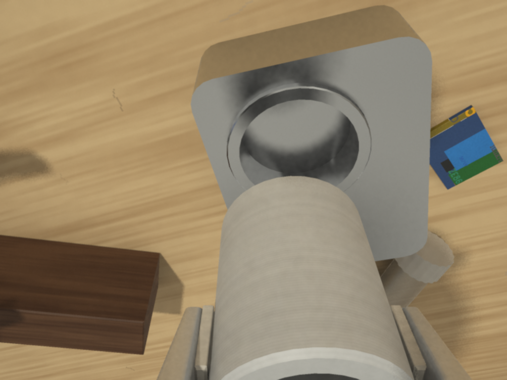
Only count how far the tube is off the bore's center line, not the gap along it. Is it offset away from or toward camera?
Toward
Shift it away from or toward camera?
Away
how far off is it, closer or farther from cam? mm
closer, 1 mm
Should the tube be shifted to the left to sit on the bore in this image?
No
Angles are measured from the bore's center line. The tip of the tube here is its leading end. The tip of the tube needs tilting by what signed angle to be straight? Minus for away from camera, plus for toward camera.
+4°
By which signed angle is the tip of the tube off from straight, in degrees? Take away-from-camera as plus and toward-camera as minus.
+4°
